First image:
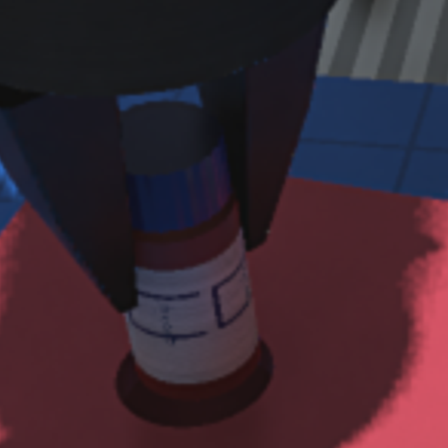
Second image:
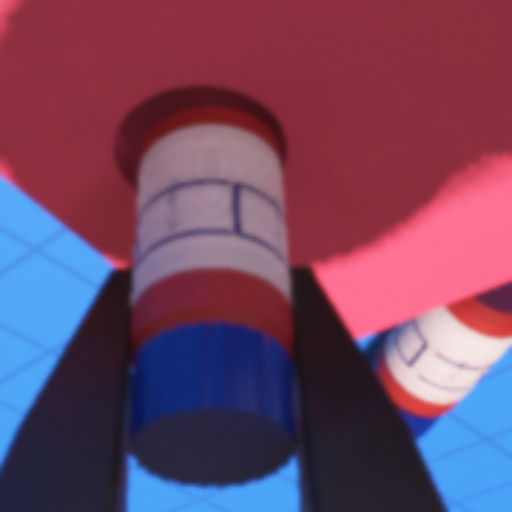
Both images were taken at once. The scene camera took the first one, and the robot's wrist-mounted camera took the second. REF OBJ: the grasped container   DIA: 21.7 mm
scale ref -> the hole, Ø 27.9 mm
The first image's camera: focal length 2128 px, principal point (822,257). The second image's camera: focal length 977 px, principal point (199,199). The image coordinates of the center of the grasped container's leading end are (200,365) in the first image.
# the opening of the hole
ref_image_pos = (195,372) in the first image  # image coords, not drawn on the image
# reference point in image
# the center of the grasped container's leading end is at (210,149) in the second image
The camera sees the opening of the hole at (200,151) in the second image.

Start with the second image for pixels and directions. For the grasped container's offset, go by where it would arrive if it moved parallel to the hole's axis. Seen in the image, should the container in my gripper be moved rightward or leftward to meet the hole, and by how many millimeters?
Leftward, 2 mm

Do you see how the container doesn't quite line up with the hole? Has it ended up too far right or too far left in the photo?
It's ended up too far right.
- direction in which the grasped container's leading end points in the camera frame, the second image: [0.00, -0.74, 0.67]
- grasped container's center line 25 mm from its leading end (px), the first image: (181,262)
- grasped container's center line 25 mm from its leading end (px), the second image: (211,273)
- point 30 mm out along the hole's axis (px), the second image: (200,303)
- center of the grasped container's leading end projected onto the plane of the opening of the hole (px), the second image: (210,148)
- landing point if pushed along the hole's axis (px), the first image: (200,366)
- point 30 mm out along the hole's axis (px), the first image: (171,247)

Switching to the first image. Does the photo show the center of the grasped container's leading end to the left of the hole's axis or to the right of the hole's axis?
right

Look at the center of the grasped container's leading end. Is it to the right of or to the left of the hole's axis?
right
